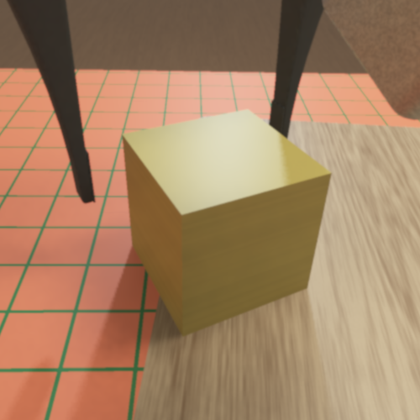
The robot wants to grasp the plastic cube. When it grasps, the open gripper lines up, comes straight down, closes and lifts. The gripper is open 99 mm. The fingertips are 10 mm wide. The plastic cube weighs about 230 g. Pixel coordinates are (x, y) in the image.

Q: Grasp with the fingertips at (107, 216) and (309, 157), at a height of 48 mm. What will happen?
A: It's held firmly, and lifts cleanly.
